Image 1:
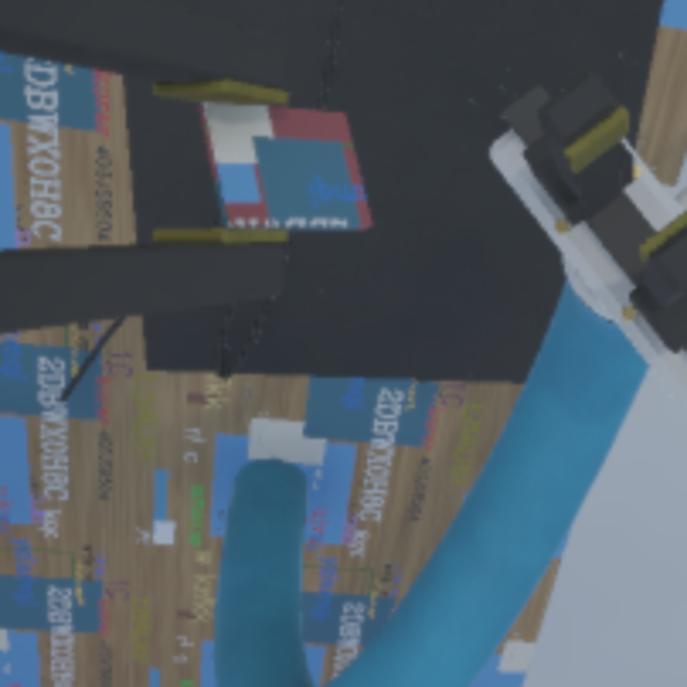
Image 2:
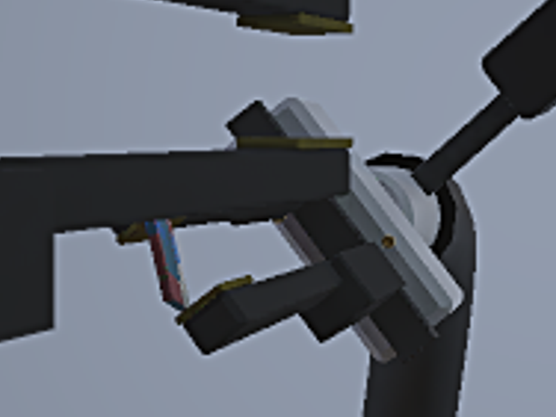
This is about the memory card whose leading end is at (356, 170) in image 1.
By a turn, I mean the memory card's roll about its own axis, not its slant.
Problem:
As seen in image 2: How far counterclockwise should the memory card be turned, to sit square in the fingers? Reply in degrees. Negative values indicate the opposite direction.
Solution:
21

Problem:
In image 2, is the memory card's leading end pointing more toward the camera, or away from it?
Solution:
toward

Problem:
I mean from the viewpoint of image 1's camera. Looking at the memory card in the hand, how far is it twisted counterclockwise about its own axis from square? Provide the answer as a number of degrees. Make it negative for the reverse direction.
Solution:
21
